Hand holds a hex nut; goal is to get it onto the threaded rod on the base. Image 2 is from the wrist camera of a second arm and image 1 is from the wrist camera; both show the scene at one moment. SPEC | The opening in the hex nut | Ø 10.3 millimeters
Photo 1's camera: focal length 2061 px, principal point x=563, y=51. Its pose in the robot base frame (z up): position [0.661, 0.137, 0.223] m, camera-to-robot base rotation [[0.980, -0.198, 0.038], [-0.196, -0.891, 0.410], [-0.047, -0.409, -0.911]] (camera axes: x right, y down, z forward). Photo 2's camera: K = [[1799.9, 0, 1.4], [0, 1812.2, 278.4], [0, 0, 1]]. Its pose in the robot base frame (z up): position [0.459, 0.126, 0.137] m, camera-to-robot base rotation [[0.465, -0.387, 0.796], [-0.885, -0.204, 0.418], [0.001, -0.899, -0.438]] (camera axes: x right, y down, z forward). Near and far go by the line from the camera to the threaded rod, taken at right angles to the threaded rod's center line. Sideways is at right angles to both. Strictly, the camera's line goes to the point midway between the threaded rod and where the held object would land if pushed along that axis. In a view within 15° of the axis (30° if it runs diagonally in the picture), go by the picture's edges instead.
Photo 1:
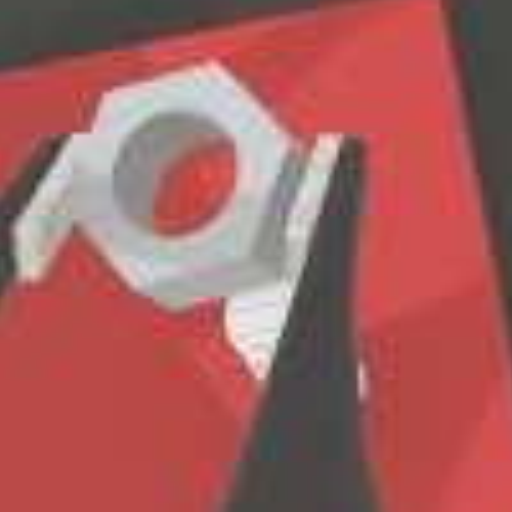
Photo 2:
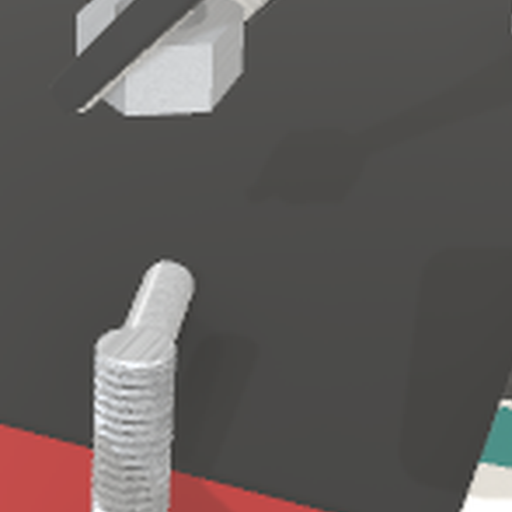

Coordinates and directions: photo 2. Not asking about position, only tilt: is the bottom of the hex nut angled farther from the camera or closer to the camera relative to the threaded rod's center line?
farther

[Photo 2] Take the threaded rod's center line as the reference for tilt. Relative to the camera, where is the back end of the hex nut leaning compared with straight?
Toward the camera

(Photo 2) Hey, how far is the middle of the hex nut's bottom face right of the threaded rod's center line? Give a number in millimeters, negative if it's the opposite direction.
2

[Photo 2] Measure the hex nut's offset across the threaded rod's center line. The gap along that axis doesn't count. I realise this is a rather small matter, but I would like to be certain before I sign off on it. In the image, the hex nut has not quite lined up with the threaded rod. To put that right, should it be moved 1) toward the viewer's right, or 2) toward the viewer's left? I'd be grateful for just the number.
2

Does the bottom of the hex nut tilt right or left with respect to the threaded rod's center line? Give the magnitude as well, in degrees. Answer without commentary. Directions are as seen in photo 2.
right, 1°

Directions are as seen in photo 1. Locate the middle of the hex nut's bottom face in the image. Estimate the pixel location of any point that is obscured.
x=214, y=201

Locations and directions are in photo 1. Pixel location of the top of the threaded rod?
x=274, y=311

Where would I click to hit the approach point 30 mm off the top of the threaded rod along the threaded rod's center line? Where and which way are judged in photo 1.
x=210, y=204

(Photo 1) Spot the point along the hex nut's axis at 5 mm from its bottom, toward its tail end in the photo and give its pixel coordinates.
x=191, y=185

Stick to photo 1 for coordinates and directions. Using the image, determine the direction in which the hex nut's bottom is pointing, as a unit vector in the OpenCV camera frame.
[0.20, 0.33, 0.92]

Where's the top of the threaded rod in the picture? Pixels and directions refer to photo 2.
x=135, y=345

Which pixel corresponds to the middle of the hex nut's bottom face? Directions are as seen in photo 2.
x=159, y=79

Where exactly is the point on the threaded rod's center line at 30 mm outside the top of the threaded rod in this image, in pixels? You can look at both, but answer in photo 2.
x=144, y=109

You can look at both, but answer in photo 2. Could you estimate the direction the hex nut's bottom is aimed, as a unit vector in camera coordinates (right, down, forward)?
[0.03, 0.81, 0.58]

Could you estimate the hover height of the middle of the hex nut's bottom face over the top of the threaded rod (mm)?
34 mm

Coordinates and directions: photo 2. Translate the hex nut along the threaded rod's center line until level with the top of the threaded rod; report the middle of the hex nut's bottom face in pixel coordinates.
x=148, y=344

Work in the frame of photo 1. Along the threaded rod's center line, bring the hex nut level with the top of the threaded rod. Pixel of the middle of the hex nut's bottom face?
x=285, y=322
